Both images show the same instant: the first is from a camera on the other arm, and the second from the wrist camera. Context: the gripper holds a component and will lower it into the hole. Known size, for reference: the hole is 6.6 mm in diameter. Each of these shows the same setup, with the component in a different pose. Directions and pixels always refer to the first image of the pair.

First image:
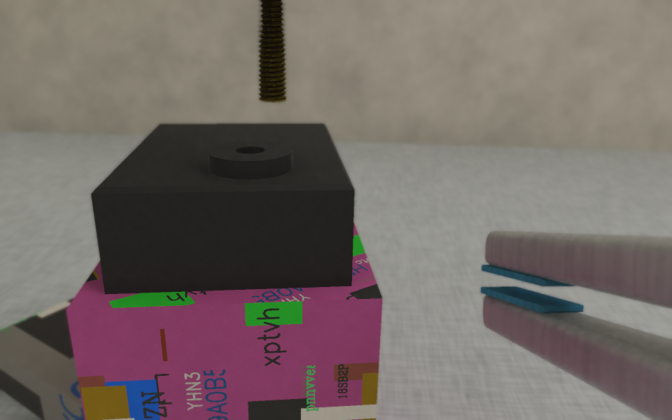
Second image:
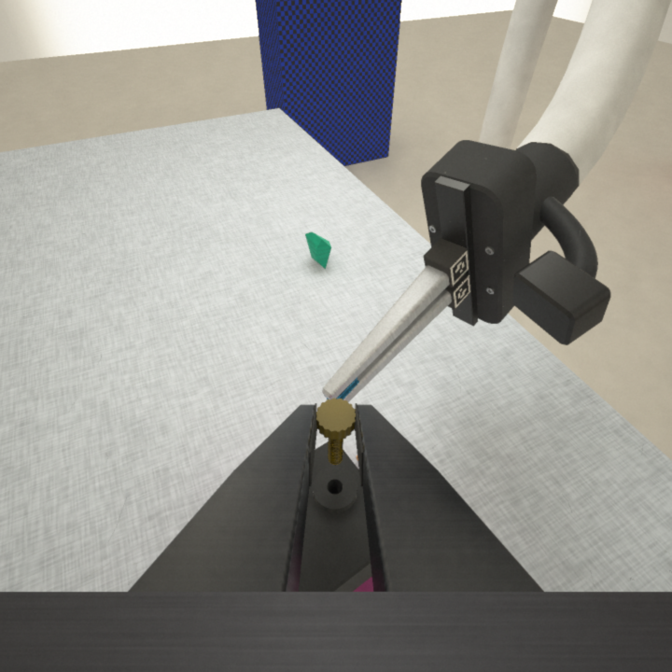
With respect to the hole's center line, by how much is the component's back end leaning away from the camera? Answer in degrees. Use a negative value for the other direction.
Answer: -1

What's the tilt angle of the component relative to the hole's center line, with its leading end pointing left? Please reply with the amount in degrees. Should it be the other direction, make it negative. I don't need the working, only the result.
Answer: +1

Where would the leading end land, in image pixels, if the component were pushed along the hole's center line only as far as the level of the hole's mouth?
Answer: (273, 154)

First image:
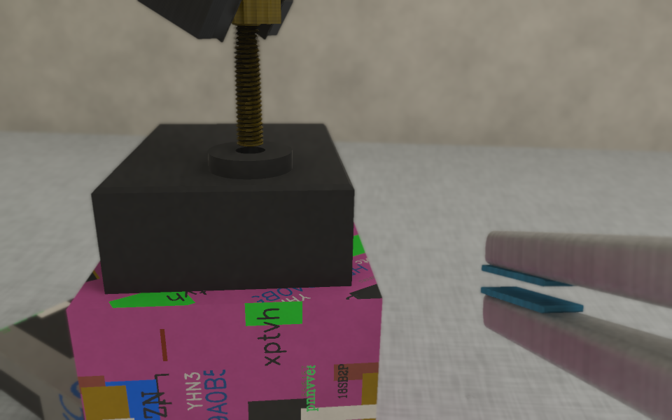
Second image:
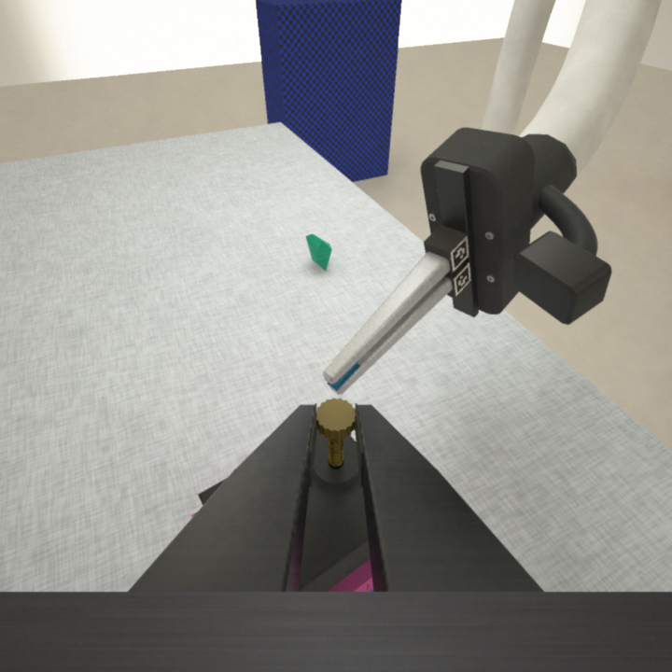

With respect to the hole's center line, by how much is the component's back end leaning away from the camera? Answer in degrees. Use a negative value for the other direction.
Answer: 0

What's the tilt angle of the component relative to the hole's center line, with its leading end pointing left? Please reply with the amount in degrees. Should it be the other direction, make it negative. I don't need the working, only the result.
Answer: 0

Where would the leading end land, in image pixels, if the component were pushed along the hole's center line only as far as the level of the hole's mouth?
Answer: (250, 150)

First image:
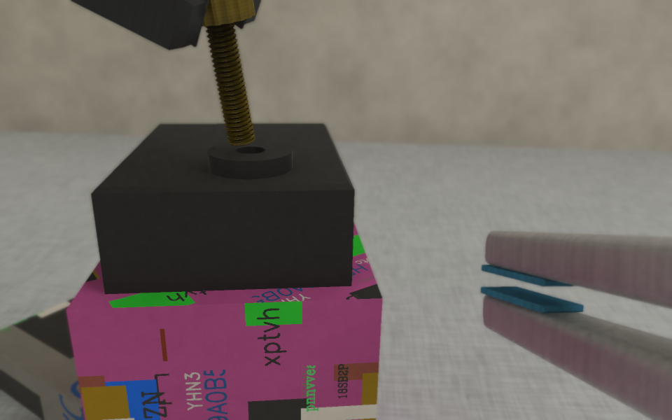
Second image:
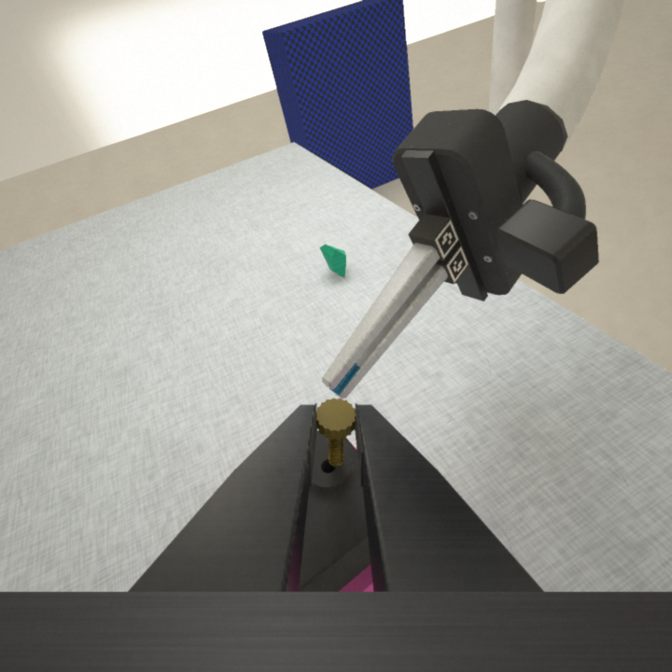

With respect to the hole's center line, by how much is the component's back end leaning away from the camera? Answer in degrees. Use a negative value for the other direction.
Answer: -8

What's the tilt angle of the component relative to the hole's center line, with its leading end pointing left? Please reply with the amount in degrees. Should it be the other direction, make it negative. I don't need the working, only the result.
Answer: -8

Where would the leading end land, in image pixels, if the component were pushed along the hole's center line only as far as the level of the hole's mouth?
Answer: (242, 153)

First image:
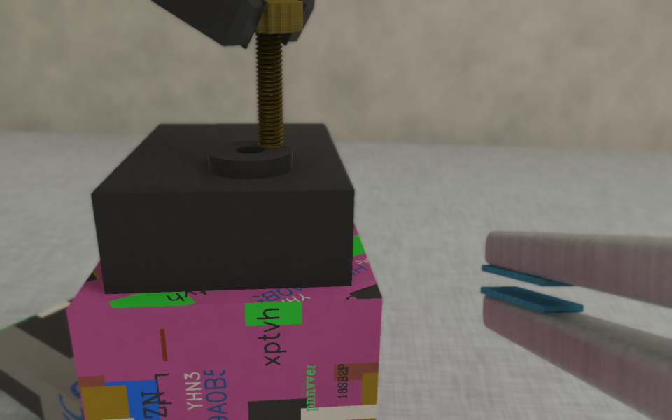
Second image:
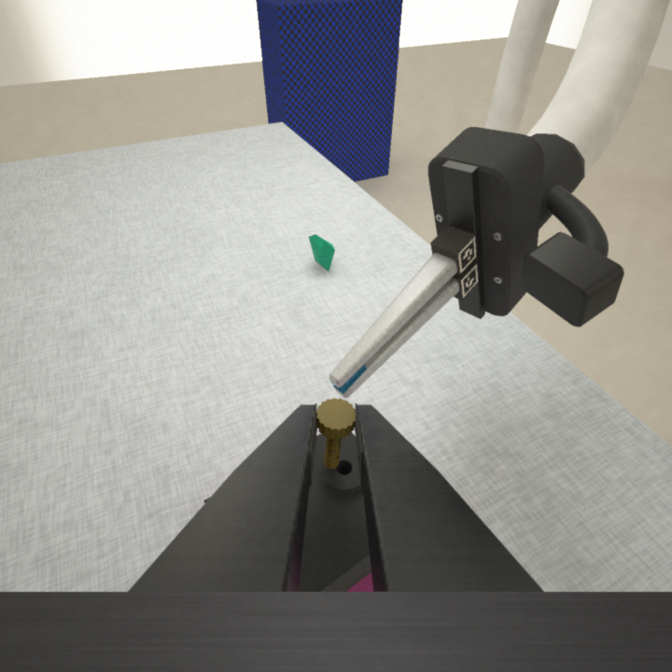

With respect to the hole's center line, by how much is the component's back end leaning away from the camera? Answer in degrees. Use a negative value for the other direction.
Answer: -5

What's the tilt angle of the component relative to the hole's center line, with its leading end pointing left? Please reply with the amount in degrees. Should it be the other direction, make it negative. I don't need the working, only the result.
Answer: 0

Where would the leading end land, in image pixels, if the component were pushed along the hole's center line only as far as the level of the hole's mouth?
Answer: (270, 146)

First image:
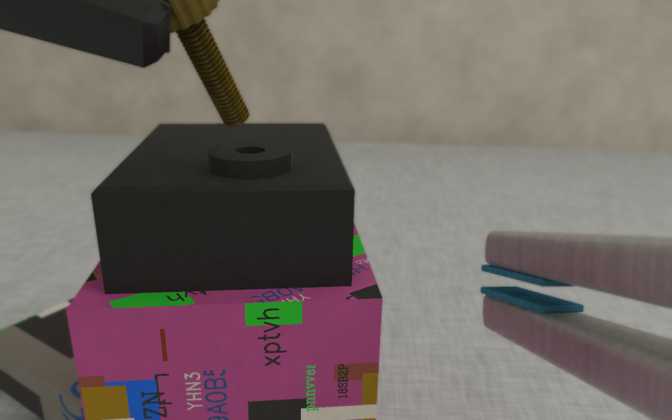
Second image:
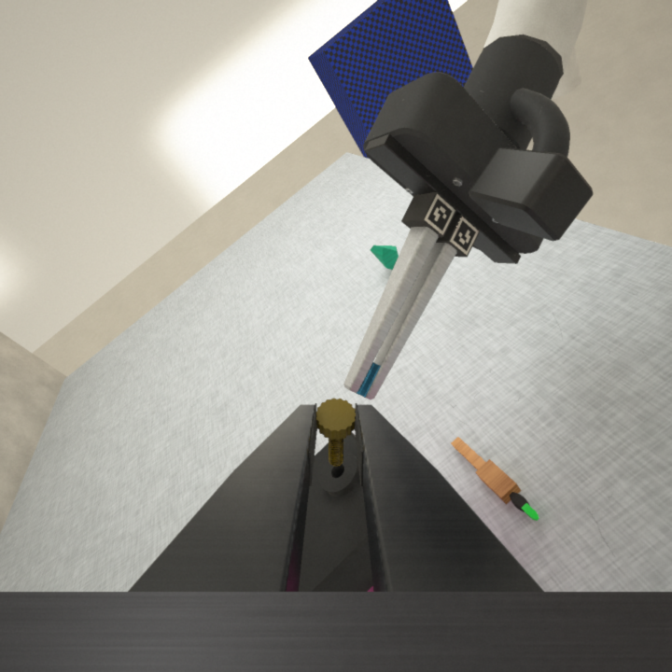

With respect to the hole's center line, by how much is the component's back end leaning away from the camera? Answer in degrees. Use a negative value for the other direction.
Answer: -26

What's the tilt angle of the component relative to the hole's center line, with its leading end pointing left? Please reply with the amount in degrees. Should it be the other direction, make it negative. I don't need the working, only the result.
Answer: -20

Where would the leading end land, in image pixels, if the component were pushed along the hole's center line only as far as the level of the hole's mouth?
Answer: (238, 153)
